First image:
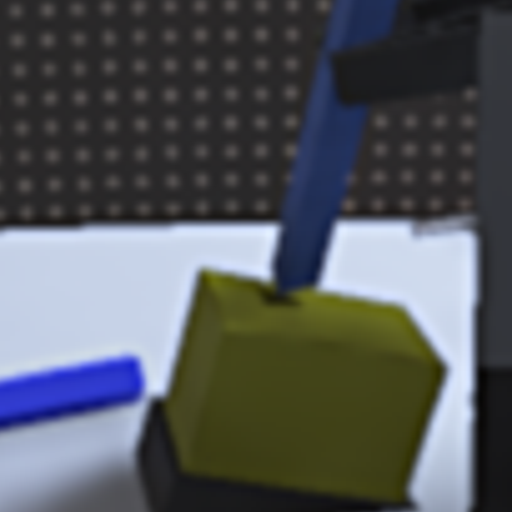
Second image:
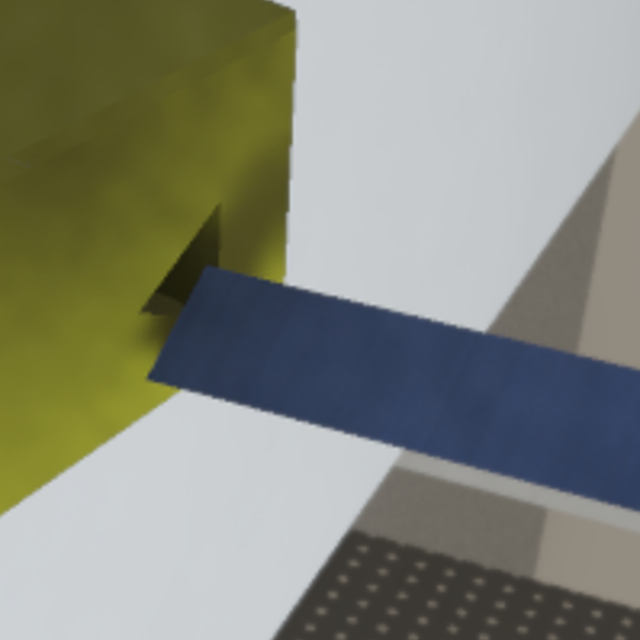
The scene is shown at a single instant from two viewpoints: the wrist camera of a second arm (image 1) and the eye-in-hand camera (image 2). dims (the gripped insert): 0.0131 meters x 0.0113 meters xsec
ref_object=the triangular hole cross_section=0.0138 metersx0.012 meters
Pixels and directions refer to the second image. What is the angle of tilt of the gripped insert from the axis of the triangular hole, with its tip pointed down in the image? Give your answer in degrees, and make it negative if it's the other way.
10

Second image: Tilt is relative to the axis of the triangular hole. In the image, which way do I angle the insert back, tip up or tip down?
Tip up

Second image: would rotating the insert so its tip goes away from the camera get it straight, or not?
no

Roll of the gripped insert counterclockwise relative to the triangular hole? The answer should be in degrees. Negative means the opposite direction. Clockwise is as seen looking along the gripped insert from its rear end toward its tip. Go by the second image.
0

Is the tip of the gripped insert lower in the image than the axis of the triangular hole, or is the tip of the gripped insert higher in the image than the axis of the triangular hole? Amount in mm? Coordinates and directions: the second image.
lower, 5.6 mm

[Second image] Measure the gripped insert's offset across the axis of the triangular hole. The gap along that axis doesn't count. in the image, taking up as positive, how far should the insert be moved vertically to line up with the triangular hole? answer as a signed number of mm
+5.6 mm
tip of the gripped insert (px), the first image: (289, 282)
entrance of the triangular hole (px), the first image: (276, 298)
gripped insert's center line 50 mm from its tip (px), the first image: (340, 82)
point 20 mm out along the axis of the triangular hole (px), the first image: (300, 216)
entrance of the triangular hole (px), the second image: (193, 278)
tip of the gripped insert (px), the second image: (191, 342)
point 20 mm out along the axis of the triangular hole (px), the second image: (363, 358)
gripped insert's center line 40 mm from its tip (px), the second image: (567, 439)
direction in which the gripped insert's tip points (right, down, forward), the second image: [-0.90, -0.24, 0.35]
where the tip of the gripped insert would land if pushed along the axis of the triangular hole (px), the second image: (170, 332)
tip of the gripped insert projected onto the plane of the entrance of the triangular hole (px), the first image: (286, 293)

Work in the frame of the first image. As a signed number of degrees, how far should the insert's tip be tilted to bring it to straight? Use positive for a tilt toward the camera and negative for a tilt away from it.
+10°

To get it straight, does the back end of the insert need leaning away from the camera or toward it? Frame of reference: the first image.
Away from the camera

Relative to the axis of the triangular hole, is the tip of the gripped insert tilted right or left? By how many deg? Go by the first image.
right, 2°

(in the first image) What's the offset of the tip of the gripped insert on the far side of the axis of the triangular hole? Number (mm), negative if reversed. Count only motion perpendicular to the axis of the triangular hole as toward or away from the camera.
5.4

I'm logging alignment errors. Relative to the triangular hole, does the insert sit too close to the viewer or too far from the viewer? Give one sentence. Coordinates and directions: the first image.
It sits too far from the viewer.
